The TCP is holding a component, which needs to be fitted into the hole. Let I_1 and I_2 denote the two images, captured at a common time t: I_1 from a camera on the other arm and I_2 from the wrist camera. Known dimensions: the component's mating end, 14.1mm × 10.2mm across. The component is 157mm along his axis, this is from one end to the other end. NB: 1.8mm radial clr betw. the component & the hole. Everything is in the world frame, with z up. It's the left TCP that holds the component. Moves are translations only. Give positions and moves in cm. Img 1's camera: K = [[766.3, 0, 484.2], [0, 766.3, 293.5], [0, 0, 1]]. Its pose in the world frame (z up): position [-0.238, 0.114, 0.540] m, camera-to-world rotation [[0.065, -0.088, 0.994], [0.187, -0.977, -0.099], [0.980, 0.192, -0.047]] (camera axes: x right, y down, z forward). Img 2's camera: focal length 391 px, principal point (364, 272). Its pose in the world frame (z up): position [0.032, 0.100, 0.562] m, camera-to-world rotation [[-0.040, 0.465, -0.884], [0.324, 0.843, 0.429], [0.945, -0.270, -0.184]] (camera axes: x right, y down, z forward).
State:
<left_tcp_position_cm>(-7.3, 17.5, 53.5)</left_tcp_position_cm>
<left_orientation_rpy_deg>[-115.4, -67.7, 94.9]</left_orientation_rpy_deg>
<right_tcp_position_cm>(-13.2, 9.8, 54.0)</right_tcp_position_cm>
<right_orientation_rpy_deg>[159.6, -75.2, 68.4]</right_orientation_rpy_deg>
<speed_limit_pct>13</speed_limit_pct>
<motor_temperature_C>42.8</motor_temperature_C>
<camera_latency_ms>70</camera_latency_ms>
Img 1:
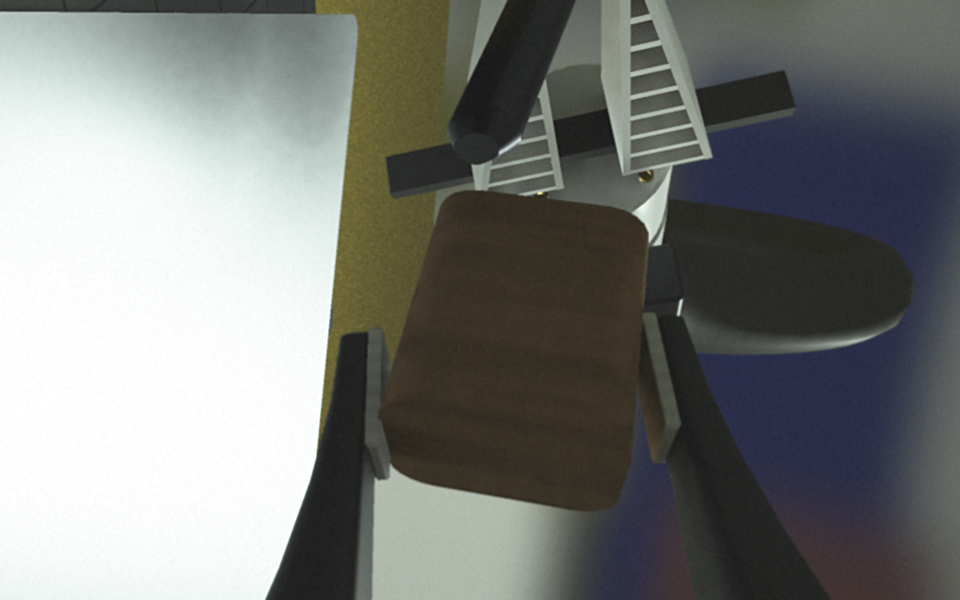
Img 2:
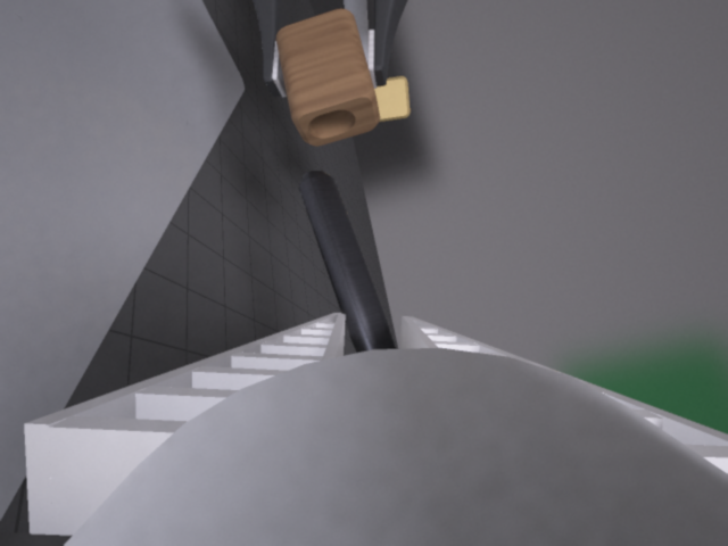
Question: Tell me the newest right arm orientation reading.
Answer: [159.6, -75.2, 68.4]
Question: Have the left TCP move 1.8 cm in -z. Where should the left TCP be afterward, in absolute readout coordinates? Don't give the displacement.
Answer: (-7.3, 17.5, 51.7)
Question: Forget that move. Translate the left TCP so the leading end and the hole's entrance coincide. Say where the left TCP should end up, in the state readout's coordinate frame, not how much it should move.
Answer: (-8.2, 16.2, 54.6)
